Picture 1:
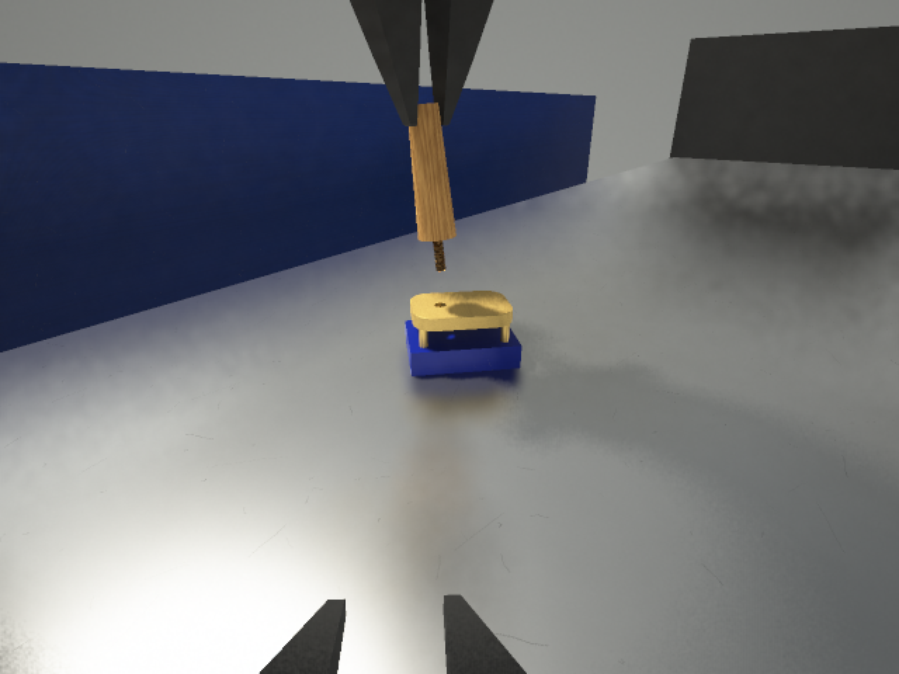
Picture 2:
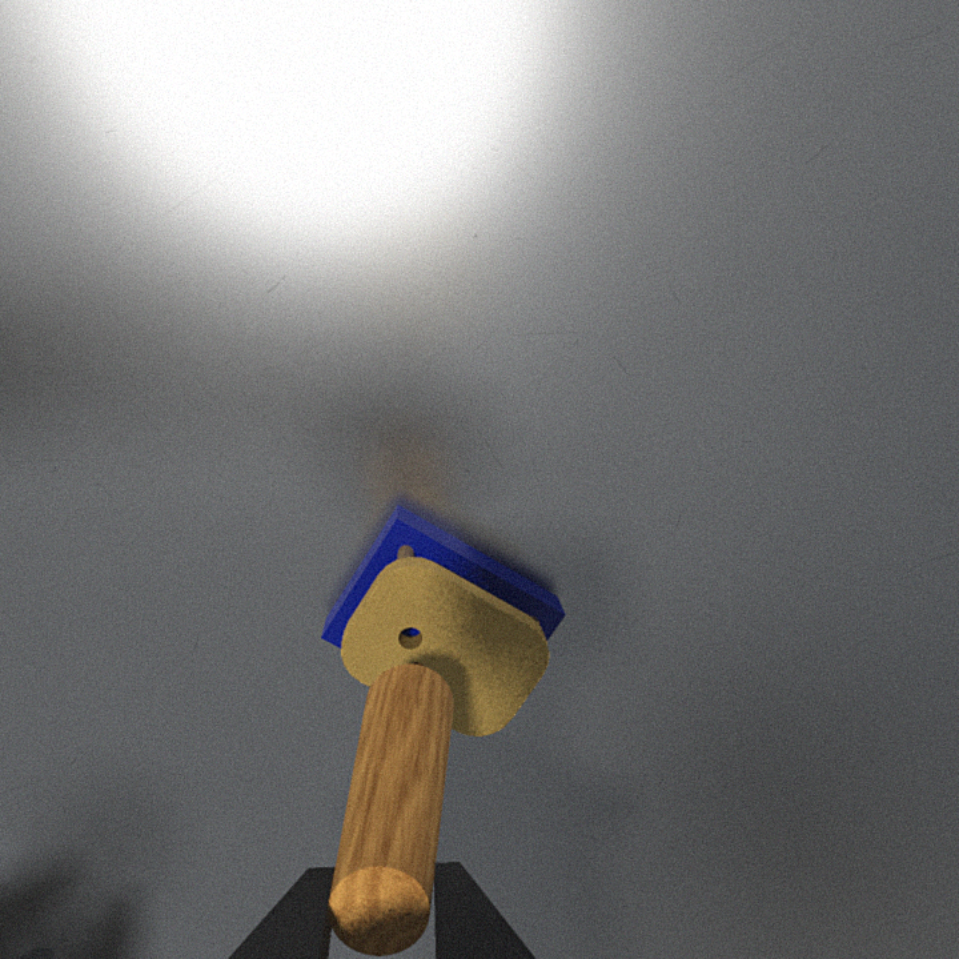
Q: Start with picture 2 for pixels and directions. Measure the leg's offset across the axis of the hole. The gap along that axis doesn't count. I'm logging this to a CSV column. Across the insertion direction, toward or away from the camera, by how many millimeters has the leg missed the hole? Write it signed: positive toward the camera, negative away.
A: 0.9
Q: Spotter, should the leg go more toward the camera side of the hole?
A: No
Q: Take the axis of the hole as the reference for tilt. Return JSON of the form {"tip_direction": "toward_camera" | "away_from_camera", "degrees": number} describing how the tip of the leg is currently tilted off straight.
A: {"tip_direction": "away_from_camera", "degrees": 5}
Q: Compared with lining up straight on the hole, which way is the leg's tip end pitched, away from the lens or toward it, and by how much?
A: Away from the lens, 5°
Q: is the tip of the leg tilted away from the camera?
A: yes
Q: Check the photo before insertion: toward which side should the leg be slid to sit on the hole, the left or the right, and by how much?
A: The left, 1.4 mm
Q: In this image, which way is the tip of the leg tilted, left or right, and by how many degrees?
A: Right, 4 degrees
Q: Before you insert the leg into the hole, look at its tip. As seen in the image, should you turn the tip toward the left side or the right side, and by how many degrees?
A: The left side, 4 degrees
